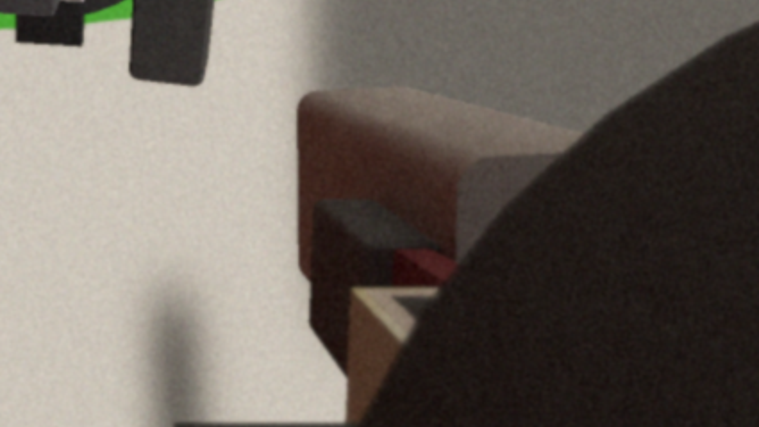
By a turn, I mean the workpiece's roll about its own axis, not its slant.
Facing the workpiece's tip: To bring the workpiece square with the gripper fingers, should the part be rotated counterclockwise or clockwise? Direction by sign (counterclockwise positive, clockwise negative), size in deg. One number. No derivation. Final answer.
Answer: 3

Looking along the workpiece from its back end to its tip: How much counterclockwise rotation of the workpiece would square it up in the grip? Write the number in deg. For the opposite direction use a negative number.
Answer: -3

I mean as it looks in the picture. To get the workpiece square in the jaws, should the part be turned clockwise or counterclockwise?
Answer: clockwise
